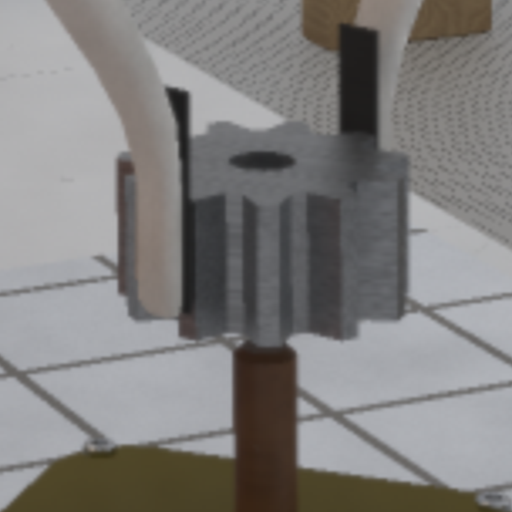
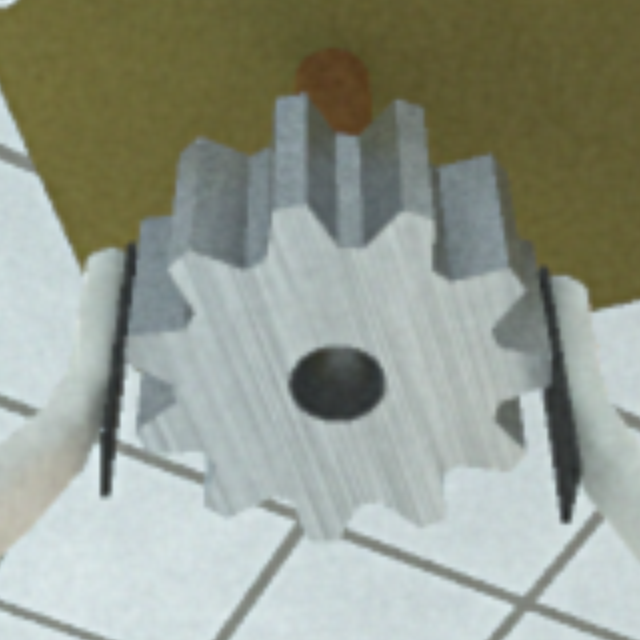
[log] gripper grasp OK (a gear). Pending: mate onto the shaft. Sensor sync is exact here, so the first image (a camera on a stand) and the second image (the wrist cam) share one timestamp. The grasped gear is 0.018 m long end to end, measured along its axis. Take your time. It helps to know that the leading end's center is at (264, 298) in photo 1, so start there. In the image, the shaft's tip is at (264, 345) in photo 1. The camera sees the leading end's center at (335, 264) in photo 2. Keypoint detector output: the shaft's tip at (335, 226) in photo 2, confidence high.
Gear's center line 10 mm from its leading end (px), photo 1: (263, 223)
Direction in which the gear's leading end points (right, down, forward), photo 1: [0.03, 0.99, 0.16]
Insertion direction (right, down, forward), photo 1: [0.03, 0.99, 0.16]
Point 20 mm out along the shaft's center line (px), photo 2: (337, 351)
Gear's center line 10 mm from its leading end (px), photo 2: (336, 327)
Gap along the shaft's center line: 6 mm
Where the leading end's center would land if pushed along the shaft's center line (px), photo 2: (334, 227)
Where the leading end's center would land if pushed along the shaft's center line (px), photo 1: (264, 345)
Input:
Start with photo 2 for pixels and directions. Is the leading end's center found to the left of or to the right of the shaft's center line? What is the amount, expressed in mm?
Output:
0 mm
